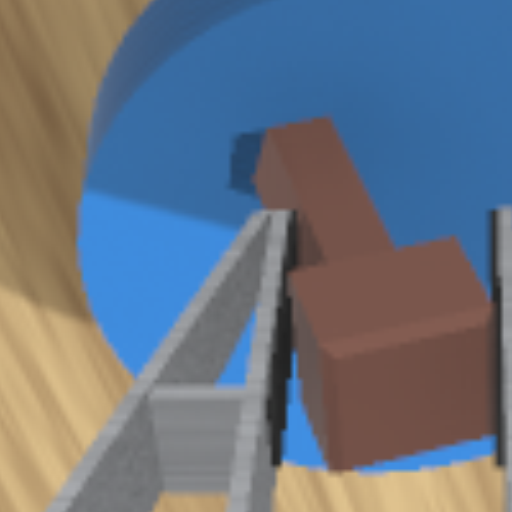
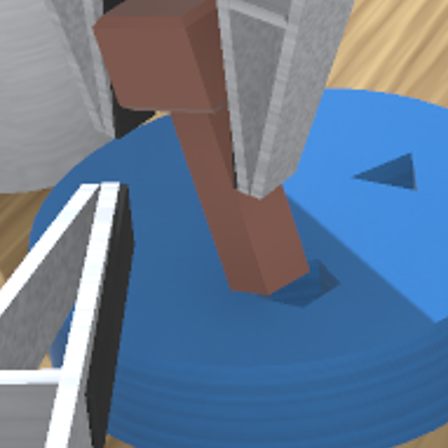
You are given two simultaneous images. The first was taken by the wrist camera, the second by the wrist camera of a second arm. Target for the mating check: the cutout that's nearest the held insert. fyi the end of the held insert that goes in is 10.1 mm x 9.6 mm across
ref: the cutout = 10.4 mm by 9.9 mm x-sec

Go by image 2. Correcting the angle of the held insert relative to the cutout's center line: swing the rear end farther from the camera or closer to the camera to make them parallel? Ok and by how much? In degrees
8 deg closer
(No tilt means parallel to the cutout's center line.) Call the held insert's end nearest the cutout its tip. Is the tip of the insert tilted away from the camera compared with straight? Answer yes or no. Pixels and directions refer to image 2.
no
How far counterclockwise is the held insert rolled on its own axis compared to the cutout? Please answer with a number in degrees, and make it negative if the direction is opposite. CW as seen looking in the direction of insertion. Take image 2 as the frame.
-9
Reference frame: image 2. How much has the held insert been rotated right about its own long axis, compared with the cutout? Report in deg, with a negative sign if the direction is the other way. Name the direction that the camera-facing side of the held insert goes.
-9
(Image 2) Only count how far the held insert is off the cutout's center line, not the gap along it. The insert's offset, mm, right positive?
-3.0 mm
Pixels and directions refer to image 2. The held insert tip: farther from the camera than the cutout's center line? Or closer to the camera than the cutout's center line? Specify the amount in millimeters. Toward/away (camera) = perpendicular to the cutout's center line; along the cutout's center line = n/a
0.6 mm farther
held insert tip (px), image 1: [300, 157]
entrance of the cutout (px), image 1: [274, 165]
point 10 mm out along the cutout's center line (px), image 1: [276, 225]
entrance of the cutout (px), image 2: [297, 282]
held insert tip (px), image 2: [271, 274]
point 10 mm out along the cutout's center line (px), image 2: [288, 213]
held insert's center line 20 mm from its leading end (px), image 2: [222, 128]
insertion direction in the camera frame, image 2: [0.06, 0.83, 0.55]
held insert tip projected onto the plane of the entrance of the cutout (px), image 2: [272, 283]
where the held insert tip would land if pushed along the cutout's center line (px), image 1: [300, 150]
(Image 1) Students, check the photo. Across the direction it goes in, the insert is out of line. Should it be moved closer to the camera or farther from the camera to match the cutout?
Farther
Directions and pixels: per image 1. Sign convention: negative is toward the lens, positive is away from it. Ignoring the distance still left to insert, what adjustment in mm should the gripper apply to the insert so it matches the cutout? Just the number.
1.6
